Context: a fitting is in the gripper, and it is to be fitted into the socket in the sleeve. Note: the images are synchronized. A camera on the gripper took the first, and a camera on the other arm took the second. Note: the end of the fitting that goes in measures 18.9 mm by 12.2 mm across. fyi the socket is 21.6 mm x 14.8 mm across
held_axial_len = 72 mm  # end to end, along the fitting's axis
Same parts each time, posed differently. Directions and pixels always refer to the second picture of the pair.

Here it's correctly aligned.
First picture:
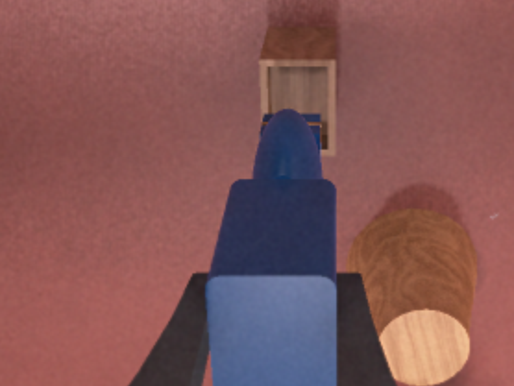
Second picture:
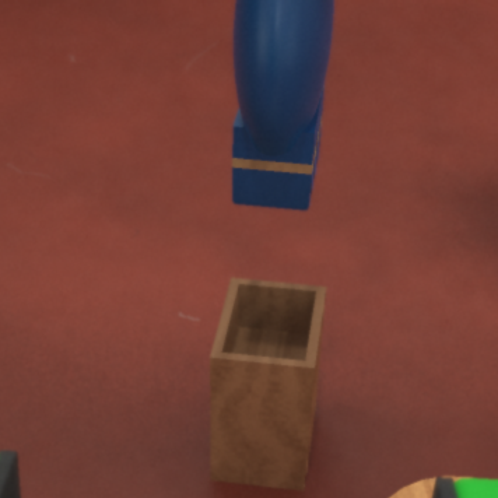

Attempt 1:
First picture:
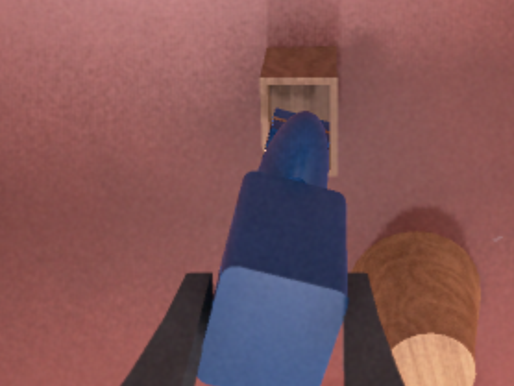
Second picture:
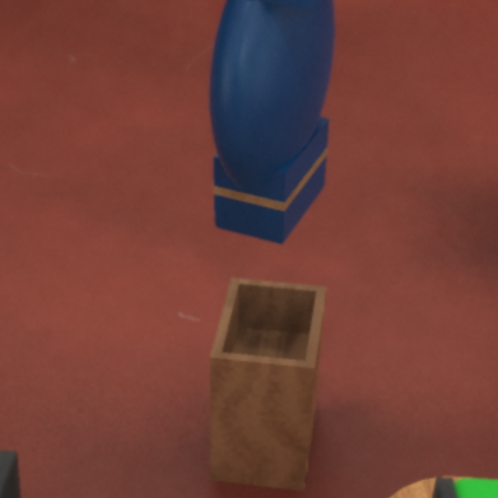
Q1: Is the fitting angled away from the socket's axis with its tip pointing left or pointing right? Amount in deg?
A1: 1 degree right
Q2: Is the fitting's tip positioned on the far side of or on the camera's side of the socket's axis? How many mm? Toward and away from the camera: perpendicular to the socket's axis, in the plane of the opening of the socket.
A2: 1.9 mm to the far side
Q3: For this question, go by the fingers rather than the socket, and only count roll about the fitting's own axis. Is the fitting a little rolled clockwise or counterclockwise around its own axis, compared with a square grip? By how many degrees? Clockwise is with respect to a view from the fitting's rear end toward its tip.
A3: 16 degrees clockwise
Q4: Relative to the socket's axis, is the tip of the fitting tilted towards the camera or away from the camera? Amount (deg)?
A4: 2 degrees away
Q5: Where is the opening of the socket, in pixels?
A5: (270, 320)
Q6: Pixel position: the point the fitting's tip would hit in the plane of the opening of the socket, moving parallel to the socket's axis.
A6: (266, 314)
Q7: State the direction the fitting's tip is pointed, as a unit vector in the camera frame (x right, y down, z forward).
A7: [-0.01, 0.67, 0.74]
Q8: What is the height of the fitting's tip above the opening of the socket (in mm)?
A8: 21.6

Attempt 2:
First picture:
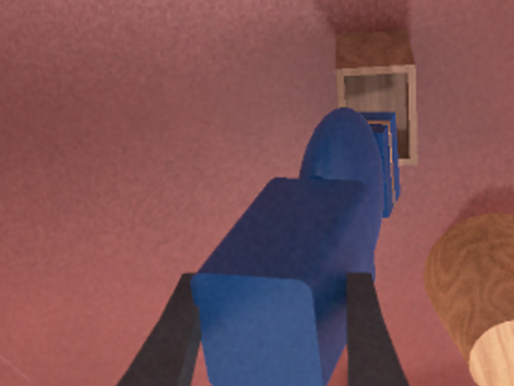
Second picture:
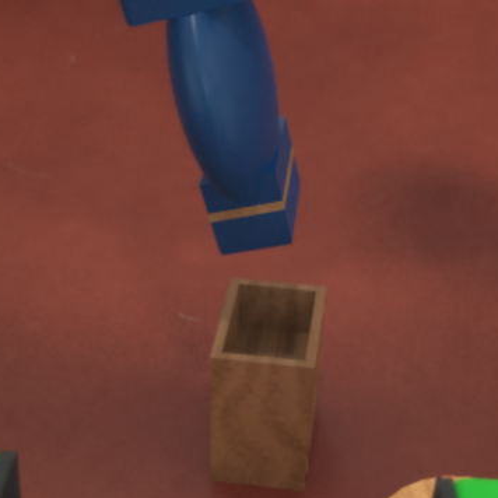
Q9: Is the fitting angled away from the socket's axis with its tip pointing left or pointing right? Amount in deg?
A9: 16 degrees right
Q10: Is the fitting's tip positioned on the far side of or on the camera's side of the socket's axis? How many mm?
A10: 0.2 mm to the far side
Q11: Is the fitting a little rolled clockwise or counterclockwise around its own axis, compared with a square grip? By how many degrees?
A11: 5 degrees counterclockwise
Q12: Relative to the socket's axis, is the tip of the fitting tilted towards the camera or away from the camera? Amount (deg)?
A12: 1 degree towards
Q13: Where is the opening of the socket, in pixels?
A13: (270, 320)
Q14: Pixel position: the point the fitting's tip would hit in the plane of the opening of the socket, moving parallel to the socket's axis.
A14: (259, 319)
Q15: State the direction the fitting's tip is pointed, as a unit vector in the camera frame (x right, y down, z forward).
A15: [0.24, 0.70, 0.67]
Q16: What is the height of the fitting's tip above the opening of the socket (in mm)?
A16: 20.1

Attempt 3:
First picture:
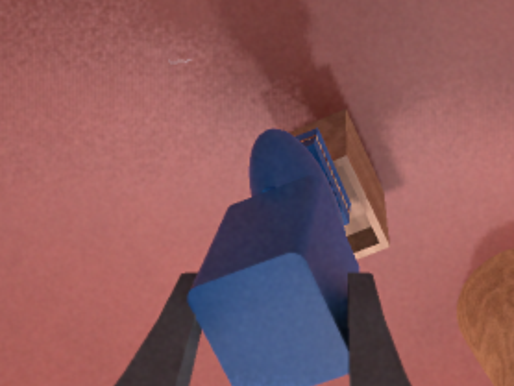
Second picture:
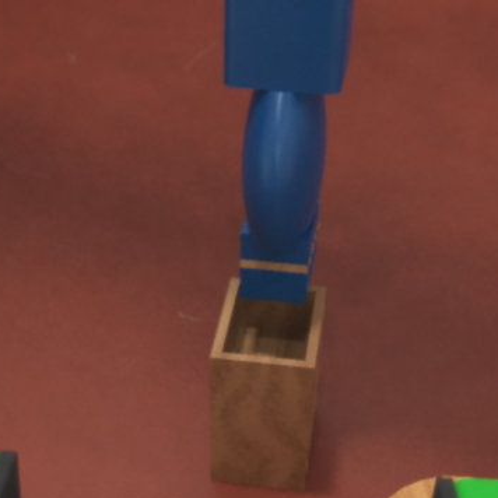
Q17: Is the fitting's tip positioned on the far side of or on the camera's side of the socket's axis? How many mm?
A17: 12.1 mm to the far side
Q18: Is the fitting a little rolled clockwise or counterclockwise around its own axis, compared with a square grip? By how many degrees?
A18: 23 degrees counterclockwise
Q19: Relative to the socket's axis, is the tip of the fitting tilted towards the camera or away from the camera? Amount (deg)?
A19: 6 degrees towards
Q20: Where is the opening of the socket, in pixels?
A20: (270, 320)
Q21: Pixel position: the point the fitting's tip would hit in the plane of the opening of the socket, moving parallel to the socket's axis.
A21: (278, 283)
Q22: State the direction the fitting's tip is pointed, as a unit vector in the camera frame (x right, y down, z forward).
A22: [-0.03, 0.77, 0.64]
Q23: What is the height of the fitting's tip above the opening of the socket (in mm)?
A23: 1.1

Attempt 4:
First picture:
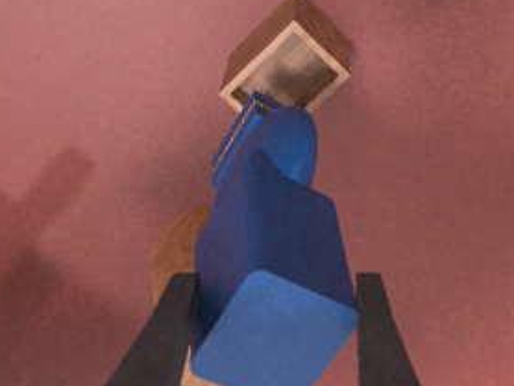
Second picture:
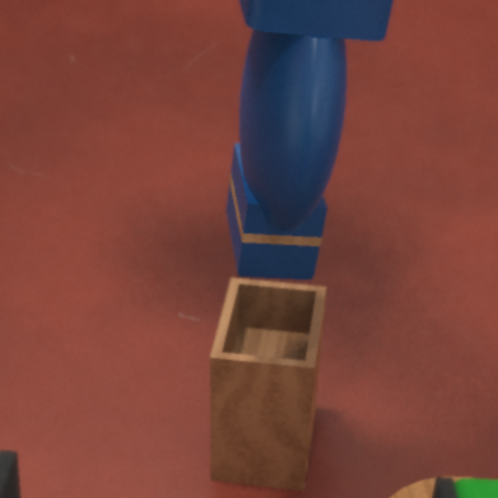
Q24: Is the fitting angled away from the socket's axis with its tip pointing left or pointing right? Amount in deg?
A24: 6 degrees left
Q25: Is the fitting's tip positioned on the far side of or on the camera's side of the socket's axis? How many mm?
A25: 7.2 mm to the camera's side
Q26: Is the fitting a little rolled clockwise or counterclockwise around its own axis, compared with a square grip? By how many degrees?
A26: 32 degrees clockwise
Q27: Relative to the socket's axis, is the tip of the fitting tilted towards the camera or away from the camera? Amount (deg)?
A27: 1 degree towards
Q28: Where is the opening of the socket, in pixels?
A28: (270, 320)
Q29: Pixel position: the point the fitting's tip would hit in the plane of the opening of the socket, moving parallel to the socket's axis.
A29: (263, 344)
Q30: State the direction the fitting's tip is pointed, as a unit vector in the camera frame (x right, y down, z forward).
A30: [-0.13, 0.70, 0.70]
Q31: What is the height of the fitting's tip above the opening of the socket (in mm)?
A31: 19.7
